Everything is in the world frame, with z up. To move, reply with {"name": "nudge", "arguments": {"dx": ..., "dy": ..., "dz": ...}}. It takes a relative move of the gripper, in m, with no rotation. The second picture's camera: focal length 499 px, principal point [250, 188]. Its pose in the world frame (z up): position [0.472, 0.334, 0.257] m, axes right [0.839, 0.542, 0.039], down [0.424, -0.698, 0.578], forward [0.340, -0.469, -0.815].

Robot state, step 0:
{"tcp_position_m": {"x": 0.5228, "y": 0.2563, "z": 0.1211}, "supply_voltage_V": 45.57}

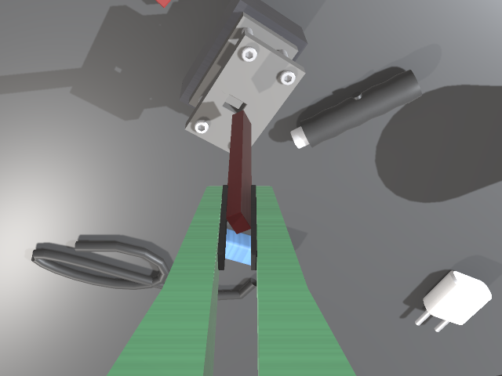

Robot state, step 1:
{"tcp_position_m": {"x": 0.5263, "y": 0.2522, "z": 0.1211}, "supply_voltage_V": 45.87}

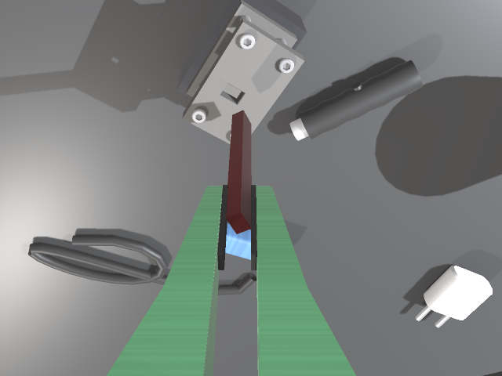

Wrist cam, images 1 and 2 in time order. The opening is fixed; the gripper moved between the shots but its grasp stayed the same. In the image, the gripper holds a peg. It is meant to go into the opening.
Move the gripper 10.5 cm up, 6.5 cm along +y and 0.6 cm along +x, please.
{"name": "nudge", "arguments": {"dx": 0.0060, "dy": 0.0650, "dz": 0.1050}}
